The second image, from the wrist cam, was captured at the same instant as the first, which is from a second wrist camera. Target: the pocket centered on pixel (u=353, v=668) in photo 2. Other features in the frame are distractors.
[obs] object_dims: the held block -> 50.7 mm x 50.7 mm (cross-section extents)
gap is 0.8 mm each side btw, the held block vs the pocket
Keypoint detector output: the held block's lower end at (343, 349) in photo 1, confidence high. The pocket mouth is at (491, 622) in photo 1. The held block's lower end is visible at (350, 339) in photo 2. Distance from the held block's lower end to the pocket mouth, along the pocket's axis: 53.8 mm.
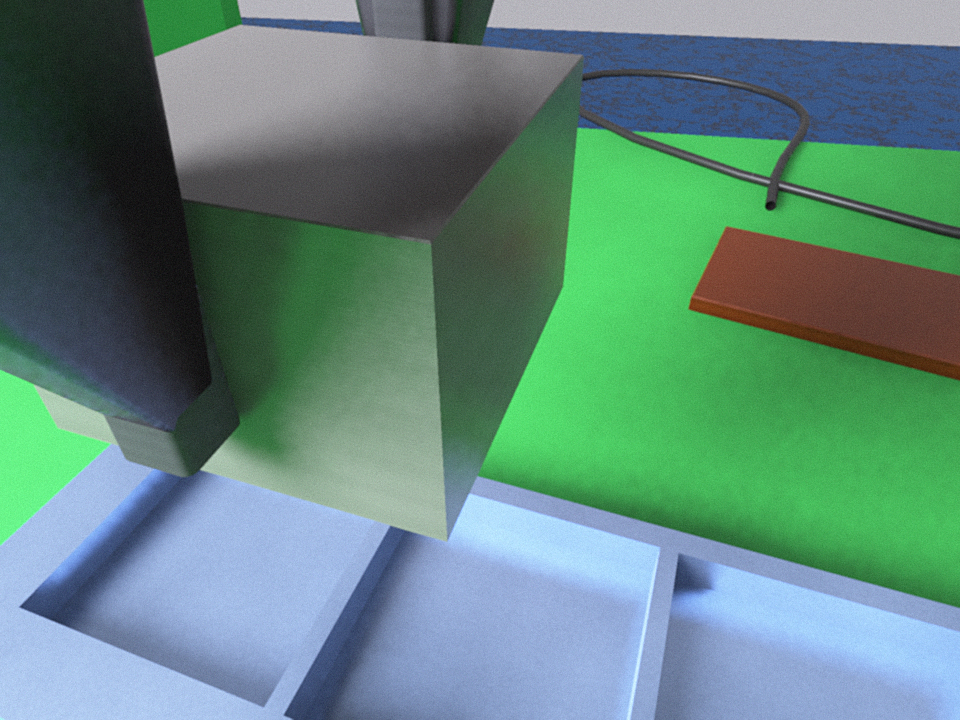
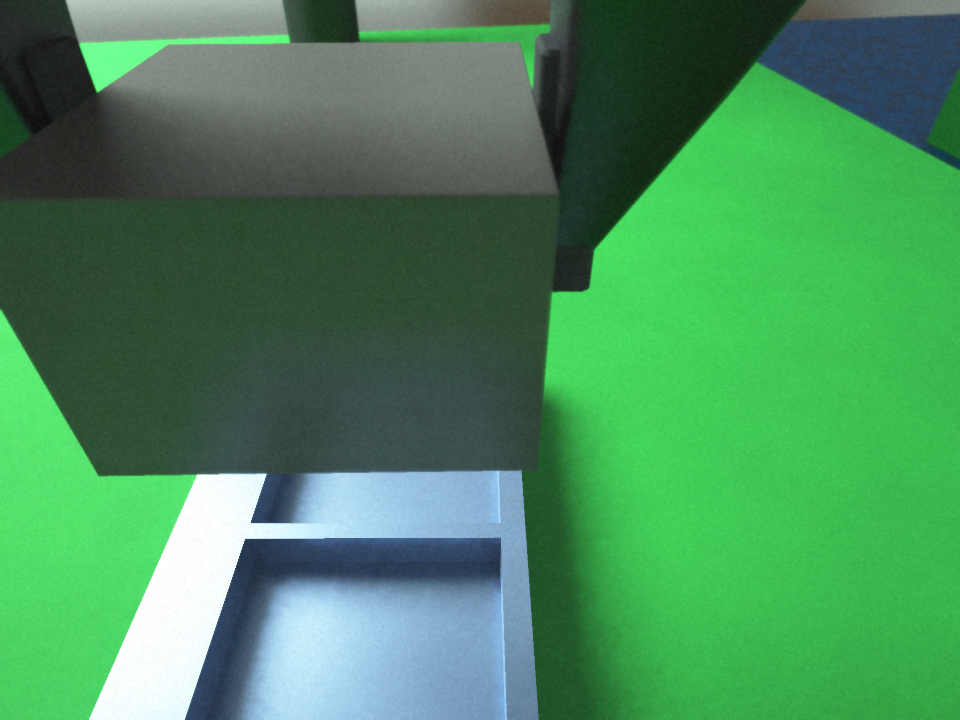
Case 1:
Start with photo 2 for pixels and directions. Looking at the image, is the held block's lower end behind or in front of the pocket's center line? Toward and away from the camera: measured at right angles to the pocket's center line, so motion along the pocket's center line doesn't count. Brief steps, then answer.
Photo 2: leading end at (350, 339), pocket at (353, 668)
Photo 1: leading end at (343, 349), pocket at (491, 622)
Let g be the gap along the axis, d the offset away from photo 2's camera, and s the offset to the right in photo 2
s ≈ 10.1 mm
In photo 2 it looks 41.8 mm out along the axis: 0.44 g + 0.89 d - 0.08 s = 41.8
In photo 1 it looks -21.2 mm across the axis (right is positive): -1.0 d = -21.2
Solving: g = 54.0 mm, d = 21.2 mm
=> behind
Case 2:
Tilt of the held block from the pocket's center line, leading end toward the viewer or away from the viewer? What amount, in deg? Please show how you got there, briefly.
If it were straight, the held block would be seen about 53° from end-on
It's seen about 53° from end-on
Its top leans 53 - 53 = 0°
=> 0°
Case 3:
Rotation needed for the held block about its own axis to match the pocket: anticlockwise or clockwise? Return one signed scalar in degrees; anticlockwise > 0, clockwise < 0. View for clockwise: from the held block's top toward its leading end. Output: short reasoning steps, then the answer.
Across its leading end, its midline runs from (177, 341) to (522, 337)
Matched to the pocket, that would run from (178, 340) to (522, 339)
So it's rolled about 1° anticlockwise
=> -1
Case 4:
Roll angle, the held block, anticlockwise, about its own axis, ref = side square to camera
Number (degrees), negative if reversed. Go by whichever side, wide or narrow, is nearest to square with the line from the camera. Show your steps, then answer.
Across its leading end, its midline runs from (177, 341) to (522, 337)
Square to the camera, that would run from (167, 368) to (514, 314)
So it's rolled about 14° clockwise
=> -14
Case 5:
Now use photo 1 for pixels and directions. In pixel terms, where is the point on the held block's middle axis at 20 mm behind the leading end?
(322, 219)
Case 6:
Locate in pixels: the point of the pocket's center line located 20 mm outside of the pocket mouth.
(492, 556)
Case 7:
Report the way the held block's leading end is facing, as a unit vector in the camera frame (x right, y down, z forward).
[0.00, 0.78, 0.63]
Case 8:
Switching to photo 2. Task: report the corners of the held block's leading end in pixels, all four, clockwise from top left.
(228, 253), (512, 251), (537, 471), (99, 477)
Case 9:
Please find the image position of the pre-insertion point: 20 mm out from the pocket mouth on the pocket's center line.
(336, 608)
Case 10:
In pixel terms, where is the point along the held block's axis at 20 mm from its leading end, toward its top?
(329, 216)
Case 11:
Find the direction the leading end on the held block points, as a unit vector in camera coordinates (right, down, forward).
[0.00, 0.78, 0.63]
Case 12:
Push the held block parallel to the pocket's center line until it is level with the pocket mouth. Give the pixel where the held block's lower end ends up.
(385, 550)
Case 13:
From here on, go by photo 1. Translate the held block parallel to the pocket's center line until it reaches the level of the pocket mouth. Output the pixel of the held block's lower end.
(380, 570)
